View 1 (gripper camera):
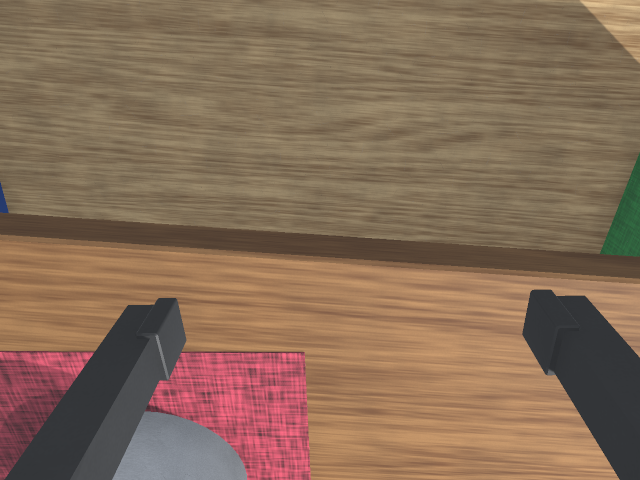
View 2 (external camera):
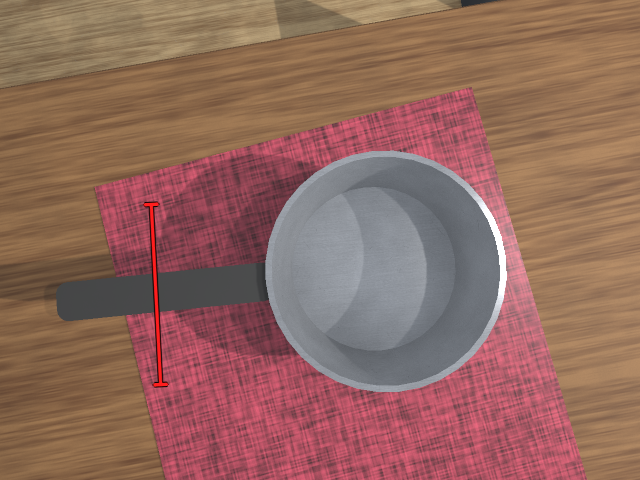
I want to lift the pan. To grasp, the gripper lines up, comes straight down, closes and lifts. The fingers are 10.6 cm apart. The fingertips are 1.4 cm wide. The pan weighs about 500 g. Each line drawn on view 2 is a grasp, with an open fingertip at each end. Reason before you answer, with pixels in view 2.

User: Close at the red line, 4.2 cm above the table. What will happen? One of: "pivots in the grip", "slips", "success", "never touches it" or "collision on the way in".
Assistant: Open fingertips: [151, 204] and [160, 384]
Way in: clear.
The fingers overlap it by 0.9 cm from their tips.
Width at the pads: 2.2 cm
Once gripped, the pads press on it head-on.
Weight: about 500 g
Center of mass: [364, 269], 12.6 cm horizontally from the middle of where it's gripped
That's more twist than the pads can resist.
Answer: pivots in the grip
